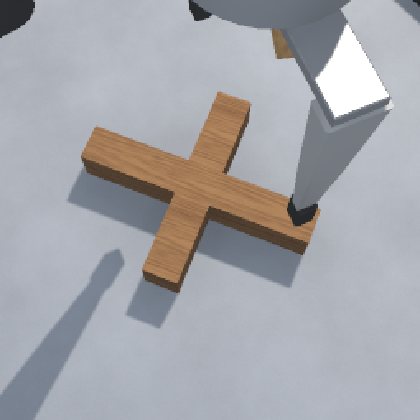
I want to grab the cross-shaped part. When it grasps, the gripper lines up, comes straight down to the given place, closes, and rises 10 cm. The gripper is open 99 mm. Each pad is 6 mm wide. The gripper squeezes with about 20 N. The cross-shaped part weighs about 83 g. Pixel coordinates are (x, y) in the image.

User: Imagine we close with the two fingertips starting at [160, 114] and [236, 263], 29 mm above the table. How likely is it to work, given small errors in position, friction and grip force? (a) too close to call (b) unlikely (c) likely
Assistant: a
